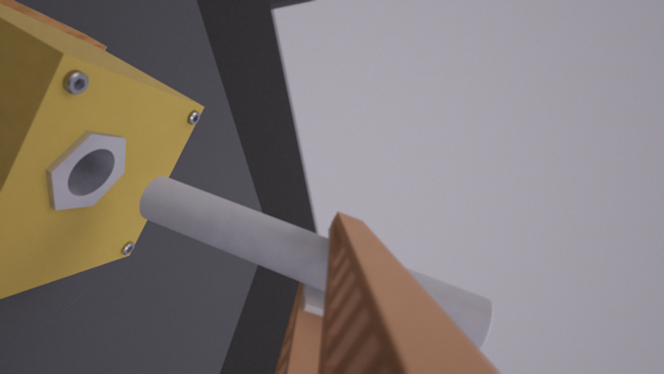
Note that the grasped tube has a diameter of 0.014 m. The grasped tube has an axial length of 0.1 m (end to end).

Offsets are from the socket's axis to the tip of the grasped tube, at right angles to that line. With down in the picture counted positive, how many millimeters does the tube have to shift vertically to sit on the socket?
3 mm
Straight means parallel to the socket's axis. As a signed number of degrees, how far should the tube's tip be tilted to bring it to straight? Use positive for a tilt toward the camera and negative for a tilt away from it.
+7°
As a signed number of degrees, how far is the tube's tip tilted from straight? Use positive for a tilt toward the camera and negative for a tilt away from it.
-7°
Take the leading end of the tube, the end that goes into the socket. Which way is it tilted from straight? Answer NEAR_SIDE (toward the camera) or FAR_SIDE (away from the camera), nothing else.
FAR_SIDE
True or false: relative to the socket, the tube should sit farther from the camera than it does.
False
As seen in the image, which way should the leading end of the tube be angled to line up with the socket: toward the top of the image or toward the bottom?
top
